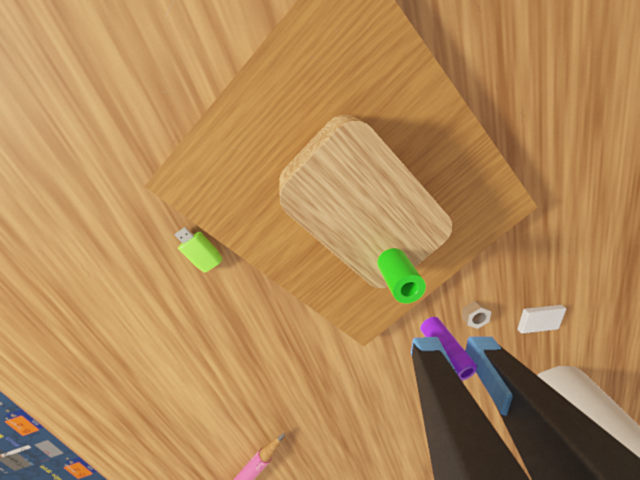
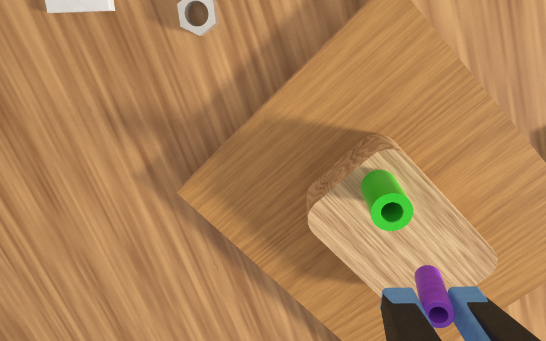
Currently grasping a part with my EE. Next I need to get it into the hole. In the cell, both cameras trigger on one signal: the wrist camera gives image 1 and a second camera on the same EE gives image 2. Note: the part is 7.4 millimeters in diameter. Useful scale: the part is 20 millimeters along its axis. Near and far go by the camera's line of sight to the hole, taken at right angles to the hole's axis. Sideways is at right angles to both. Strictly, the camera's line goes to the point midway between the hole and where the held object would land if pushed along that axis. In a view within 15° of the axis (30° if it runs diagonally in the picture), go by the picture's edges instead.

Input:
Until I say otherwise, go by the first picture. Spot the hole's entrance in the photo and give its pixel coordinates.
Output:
[409, 289]

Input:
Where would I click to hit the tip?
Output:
[430, 324]

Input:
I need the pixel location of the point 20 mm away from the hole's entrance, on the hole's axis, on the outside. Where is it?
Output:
[428, 319]

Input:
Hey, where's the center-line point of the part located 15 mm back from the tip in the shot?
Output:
[457, 359]

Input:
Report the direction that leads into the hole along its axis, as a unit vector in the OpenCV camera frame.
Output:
[-0.12, -0.44, 0.89]

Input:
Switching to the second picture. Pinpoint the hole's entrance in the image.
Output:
[391, 212]

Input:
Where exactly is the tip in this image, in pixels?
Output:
[427, 277]

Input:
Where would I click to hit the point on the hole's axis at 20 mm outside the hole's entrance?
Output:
[406, 240]

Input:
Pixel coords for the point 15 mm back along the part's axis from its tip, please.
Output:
[435, 304]

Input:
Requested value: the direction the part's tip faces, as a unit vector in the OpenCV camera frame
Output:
[0.24, -0.21, 0.95]

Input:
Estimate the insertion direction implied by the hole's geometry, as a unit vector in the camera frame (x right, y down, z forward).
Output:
[0.06, -0.33, 0.94]

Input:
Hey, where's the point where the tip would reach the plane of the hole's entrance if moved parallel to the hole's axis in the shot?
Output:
[402, 228]

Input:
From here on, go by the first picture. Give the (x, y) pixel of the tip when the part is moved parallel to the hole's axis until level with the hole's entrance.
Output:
[401, 277]

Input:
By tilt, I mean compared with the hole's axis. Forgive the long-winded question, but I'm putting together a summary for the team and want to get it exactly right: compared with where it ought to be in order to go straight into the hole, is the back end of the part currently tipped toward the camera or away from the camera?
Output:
Away

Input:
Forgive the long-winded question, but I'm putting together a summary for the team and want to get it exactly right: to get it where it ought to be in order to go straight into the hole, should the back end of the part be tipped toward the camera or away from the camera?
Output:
Toward

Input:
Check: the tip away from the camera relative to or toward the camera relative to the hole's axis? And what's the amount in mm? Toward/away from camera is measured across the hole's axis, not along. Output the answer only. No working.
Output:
Toward, 8 mm

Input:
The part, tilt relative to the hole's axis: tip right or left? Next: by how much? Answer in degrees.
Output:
Left, 5 degrees

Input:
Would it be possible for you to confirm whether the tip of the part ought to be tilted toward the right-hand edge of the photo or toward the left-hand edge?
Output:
It ought to be tilted toward the right-hand edge.

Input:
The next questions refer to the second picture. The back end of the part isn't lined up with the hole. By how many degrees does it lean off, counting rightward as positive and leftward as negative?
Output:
-6°

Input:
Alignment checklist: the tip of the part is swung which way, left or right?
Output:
right

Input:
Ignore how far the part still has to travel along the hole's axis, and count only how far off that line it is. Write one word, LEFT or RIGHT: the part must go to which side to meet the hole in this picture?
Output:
LEFT
